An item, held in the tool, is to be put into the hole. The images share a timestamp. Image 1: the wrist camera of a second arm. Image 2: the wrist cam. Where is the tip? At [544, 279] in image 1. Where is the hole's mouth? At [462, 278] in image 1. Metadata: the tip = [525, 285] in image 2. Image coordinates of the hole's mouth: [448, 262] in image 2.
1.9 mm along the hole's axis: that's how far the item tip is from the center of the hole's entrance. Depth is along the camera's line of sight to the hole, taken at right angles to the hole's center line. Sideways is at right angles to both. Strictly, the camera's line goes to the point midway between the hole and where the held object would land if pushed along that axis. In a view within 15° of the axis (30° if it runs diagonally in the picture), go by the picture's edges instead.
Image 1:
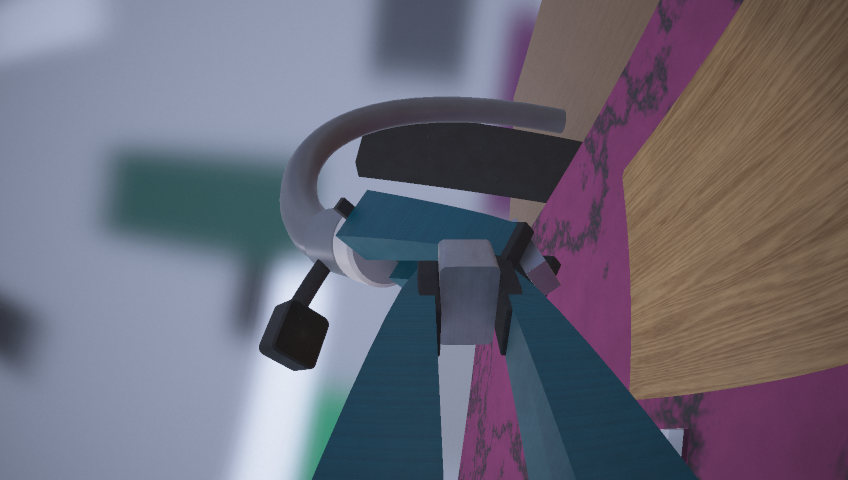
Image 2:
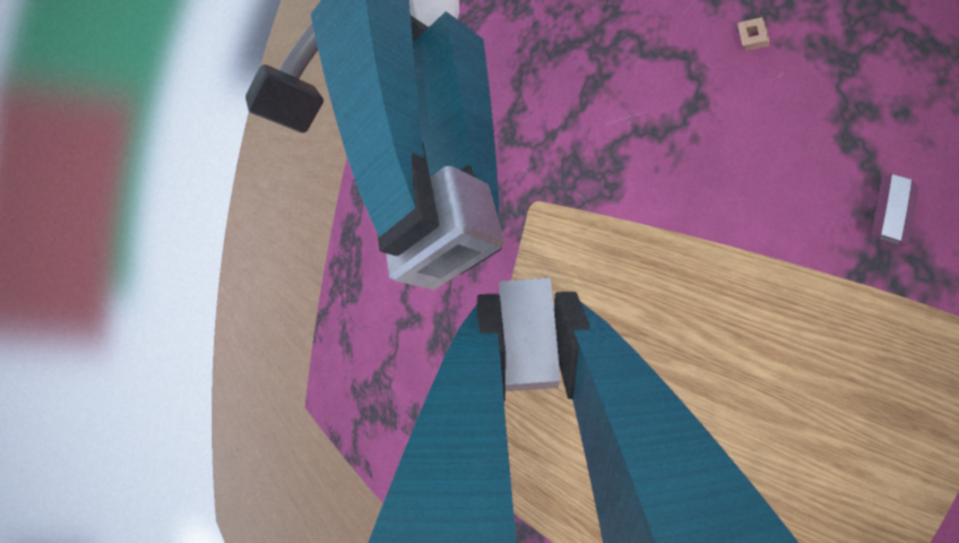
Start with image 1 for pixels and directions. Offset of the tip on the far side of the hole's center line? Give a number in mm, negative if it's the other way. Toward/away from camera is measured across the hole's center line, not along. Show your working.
Image 1: tip at [544, 279], hole at [462, 278]
Image 2: tip at [525, 285], hole at [448, 262]
Let g be the gap along the axis, d the offset away from image 1's camera, and s the offset to the right in image 1
s ≈ 30.2 mm
In image 1 it looks -6.0 mm out along the axis: 0.52 g - 0.84 d + 0.16 s = -6.0
In image 2 it looks 12.6 mm out along the axis: 0.89 g - 0.15 d + 0.43 s = 12.6
Solving: g = 1.9 mm, d = 14.1 mm
=> 14.1

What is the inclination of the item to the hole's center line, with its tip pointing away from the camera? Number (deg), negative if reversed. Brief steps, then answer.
Tip at [544, 279]
20 mm back along its center line: [526, 252]
If it were straight, that would be at [532, 256]
The difference has a component of 6.3 px towards the camera
At about 1.97 px/mm, that's 6.3 / 1.97 = 3.2 mm
Its tail end leans asin(3.2 / 20) = 9° that way, so its tip points away from the camera
=> 9

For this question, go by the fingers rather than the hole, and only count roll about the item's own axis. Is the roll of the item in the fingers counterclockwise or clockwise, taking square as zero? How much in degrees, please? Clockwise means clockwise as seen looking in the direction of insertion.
counterclockwise, 6°

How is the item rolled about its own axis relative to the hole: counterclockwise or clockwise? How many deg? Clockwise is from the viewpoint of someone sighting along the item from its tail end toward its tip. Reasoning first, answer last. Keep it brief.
Across its tip, its midline runs from [534, 286] to [553, 273]
Matched to the hole, that would run from [533, 280] to [554, 278]
So it's rolled about 36° clockwise
=> clockwise, 36°
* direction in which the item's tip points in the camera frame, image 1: [0.16, 0.52, -0.84]
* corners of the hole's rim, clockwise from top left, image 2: [416, 272], [458, 244], [482, 252], [440, 278]
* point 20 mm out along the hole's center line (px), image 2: [462, 327]
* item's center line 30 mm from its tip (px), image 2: [531, 372]
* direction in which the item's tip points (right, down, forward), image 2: [-0.02, -0.88, 0.47]
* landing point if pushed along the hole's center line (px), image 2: [523, 280]
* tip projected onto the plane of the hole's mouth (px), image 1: [545, 282]
